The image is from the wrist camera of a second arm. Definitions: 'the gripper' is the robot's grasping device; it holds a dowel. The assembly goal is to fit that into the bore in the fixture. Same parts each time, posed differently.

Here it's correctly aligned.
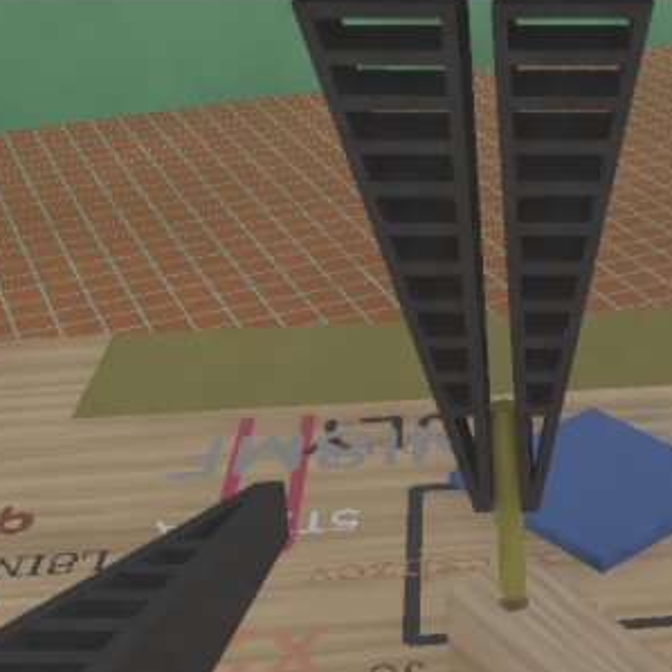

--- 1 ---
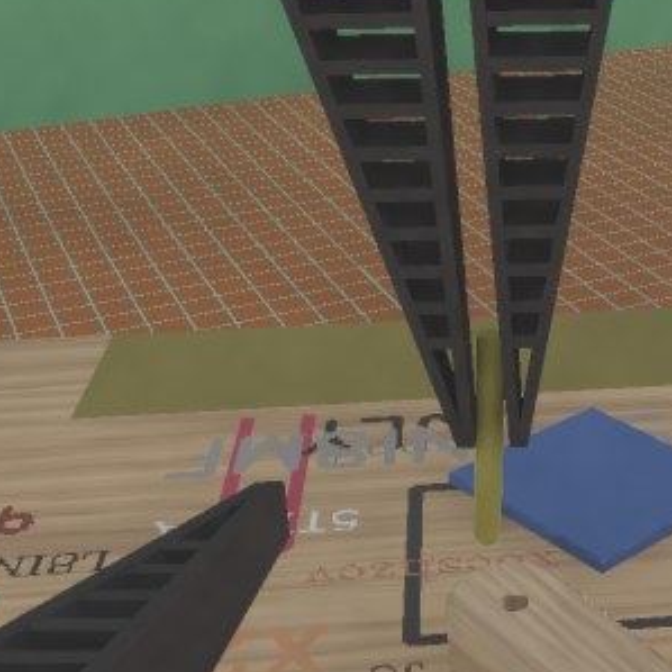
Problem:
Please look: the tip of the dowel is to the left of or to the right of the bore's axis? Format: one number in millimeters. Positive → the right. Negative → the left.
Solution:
-3.8

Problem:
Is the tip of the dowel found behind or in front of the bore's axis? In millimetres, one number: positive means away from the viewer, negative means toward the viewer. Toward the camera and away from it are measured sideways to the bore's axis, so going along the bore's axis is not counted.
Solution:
1.0

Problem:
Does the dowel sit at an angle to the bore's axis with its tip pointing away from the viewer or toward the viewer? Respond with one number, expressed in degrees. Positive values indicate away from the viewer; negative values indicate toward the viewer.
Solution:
-5

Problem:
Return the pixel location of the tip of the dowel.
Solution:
(486, 543)

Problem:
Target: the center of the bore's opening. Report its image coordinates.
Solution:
(514, 602)

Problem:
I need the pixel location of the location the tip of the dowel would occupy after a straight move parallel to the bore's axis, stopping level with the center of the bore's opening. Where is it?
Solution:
(490, 600)

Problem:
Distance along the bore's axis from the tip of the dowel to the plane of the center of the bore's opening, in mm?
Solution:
11.4 mm

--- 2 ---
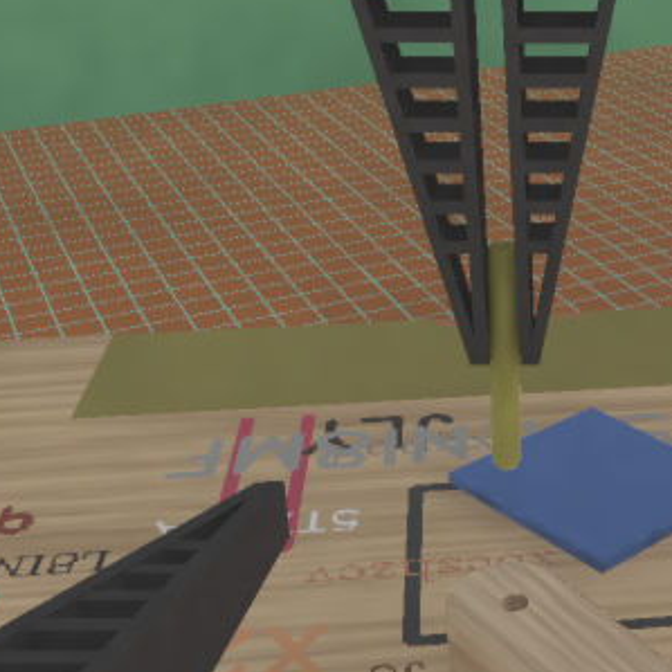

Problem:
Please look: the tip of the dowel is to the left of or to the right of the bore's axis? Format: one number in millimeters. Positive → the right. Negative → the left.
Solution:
0.0

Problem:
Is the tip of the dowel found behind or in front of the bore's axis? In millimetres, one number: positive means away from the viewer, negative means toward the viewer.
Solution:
0.0

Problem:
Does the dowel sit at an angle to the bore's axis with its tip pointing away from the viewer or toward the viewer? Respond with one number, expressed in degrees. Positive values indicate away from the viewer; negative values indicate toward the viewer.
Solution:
-3

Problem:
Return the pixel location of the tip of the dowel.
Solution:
(506, 468)

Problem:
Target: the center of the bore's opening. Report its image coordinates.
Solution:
(514, 602)

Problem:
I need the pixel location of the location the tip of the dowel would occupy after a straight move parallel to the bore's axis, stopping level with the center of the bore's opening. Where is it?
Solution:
(514, 602)

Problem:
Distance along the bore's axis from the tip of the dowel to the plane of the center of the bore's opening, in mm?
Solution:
25.8 mm

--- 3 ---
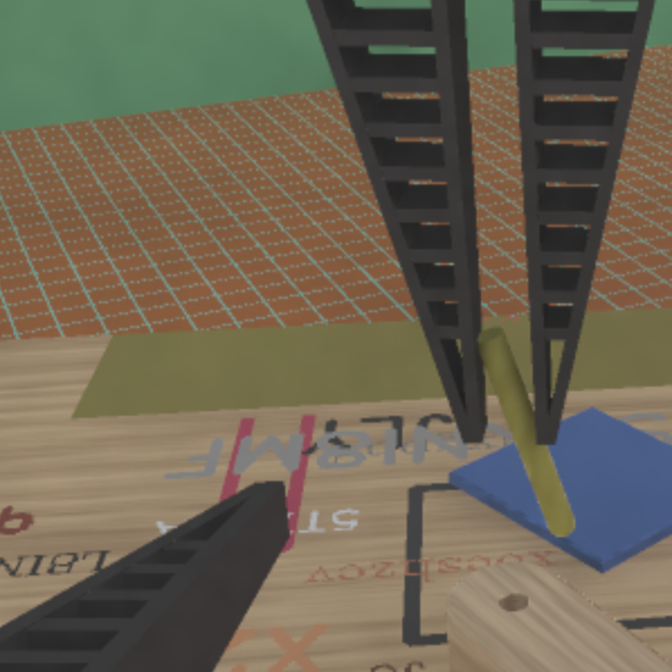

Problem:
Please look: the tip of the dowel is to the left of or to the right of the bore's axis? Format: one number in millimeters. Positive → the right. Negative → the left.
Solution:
8.8

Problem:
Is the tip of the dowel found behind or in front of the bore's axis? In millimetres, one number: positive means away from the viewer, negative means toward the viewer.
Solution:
-5.0

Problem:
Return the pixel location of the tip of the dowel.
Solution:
(565, 534)

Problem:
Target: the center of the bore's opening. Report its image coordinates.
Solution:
(514, 602)

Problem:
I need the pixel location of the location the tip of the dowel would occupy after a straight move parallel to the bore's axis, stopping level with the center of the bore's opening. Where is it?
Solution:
(568, 617)

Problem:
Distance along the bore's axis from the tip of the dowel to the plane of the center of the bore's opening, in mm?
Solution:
16.3 mm

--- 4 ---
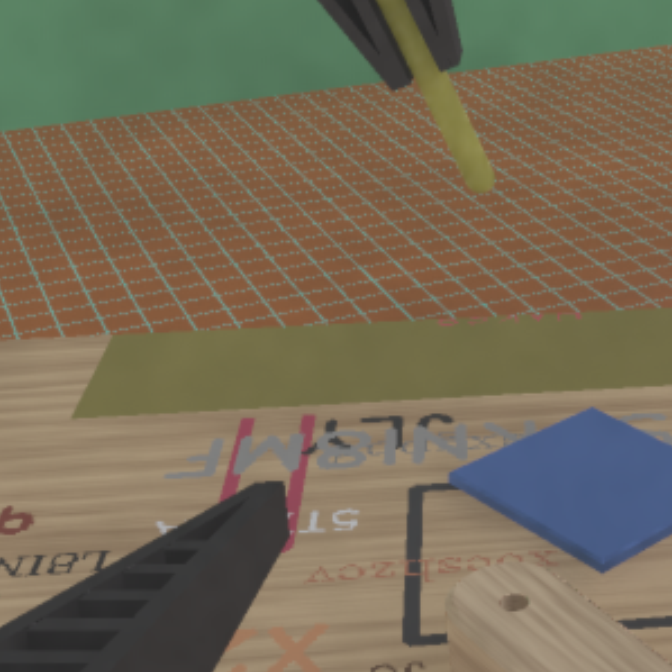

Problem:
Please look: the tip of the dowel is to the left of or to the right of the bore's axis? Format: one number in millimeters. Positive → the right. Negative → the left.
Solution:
-0.6

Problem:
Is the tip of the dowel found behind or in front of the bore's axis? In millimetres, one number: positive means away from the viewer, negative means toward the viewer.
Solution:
8.4

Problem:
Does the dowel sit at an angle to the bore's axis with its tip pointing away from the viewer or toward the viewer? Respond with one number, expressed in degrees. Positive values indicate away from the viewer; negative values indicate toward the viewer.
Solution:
3

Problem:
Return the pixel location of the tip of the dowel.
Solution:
(486, 190)

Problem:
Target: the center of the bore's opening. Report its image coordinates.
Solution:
(514, 602)

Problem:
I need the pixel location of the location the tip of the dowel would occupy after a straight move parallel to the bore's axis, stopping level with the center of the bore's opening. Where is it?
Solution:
(509, 573)

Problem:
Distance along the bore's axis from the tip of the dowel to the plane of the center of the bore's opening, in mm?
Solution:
67.6 mm

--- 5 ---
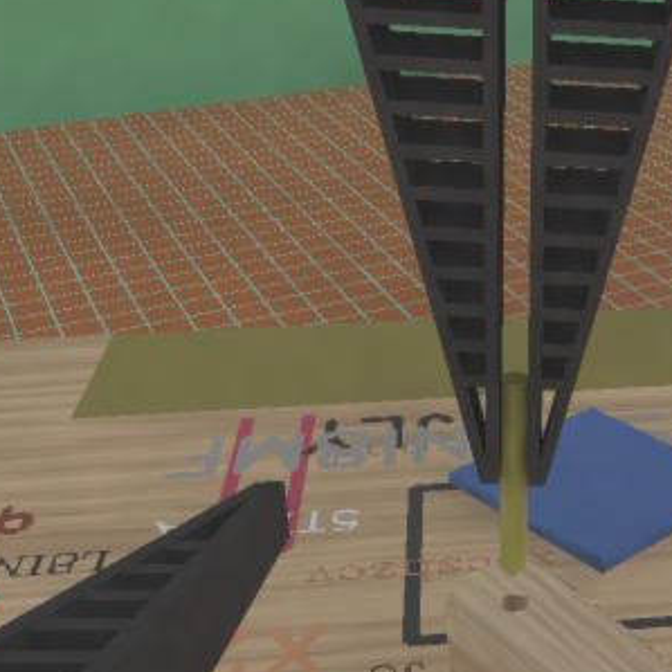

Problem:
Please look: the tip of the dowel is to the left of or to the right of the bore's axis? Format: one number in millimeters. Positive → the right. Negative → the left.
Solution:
0.1

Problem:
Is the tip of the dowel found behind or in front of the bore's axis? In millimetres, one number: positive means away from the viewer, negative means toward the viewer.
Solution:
1.8

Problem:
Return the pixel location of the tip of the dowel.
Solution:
(512, 572)

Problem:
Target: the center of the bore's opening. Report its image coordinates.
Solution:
(514, 602)

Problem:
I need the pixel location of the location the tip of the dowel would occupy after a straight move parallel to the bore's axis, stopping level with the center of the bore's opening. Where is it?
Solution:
(514, 595)

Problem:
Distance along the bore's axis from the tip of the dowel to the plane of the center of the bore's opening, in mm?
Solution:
4.7 mm

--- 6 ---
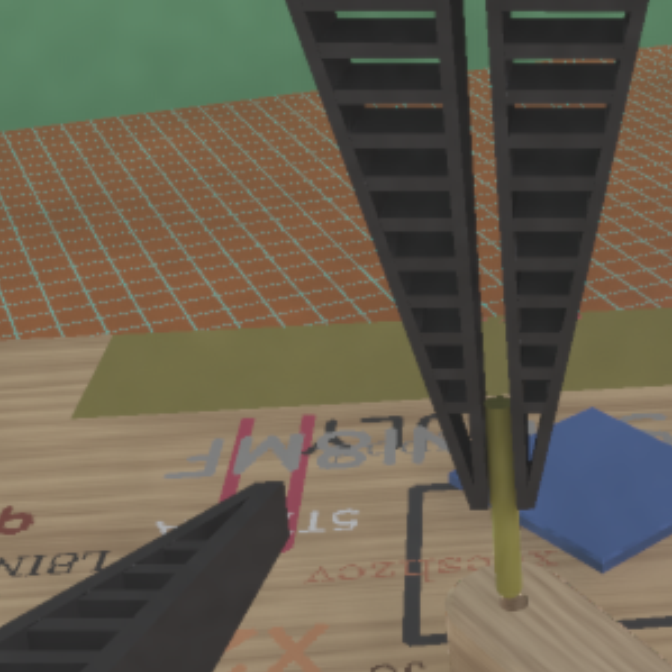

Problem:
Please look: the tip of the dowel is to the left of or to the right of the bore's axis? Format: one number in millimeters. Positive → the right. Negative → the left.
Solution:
-0.6

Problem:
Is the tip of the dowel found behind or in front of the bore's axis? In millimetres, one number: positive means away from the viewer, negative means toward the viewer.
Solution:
-0.9

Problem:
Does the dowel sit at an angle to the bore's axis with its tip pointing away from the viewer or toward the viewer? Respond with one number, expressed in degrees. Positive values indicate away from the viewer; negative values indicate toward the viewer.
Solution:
0

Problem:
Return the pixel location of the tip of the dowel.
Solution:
(509, 595)

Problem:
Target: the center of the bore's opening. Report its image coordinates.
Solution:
(514, 602)

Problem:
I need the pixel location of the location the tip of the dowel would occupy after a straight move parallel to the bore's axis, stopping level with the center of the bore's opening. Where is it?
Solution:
(510, 605)

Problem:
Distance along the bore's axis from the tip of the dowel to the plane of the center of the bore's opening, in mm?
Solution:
2.0 mm

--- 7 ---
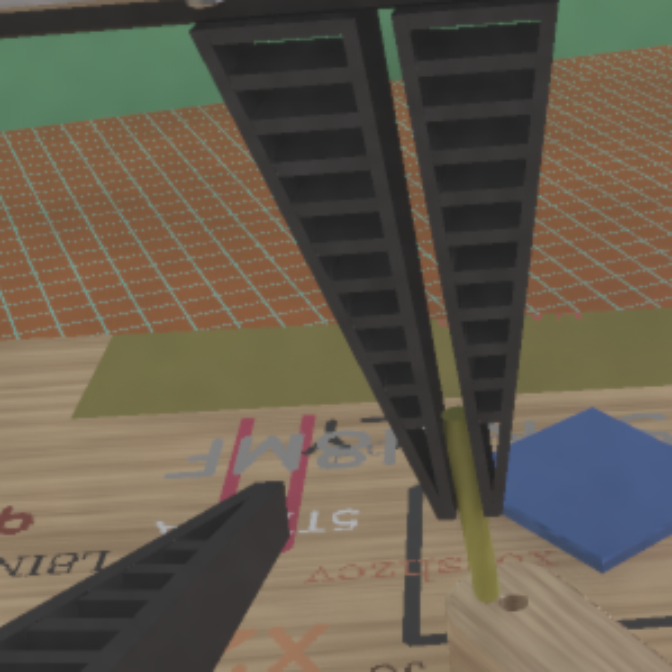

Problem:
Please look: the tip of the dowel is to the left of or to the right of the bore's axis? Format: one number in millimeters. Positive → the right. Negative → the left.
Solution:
-4.1

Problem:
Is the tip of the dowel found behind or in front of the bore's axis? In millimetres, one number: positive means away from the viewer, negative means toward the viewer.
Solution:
-0.3

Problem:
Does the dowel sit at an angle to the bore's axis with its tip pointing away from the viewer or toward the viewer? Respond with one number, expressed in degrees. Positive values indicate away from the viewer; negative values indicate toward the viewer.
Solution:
2

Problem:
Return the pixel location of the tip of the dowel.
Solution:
(488, 599)

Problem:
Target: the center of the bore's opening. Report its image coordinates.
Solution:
(514, 602)

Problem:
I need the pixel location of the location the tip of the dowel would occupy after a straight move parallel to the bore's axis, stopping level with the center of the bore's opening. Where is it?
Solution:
(489, 604)

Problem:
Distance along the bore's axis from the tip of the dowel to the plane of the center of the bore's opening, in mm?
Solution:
1.0 mm
